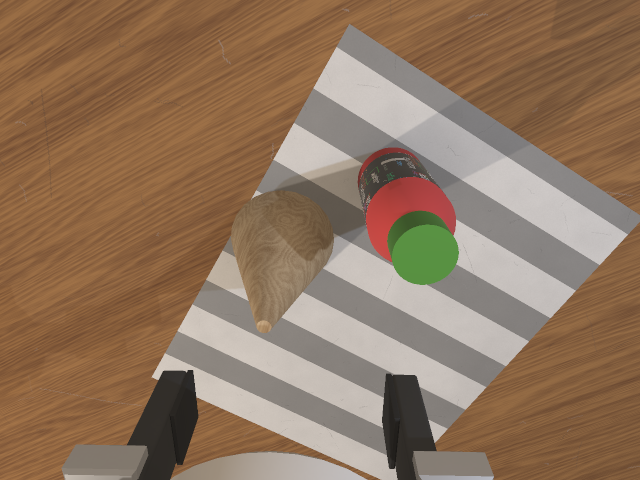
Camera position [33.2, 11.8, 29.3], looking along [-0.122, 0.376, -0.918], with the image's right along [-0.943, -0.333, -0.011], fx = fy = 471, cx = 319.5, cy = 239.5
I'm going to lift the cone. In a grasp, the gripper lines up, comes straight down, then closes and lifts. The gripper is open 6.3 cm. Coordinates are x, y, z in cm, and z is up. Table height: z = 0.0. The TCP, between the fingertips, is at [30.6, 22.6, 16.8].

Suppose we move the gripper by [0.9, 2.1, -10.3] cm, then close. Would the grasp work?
Yes
